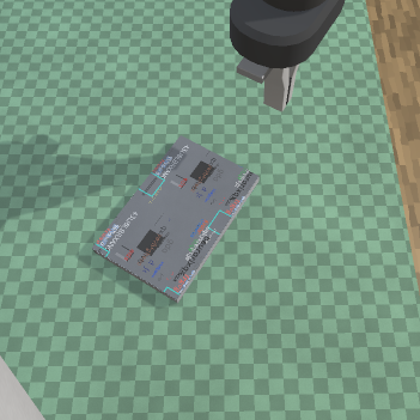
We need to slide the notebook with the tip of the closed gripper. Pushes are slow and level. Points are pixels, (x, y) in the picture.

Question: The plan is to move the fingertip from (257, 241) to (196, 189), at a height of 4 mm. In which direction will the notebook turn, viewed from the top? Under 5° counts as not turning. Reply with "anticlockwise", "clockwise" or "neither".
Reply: anticlockwise
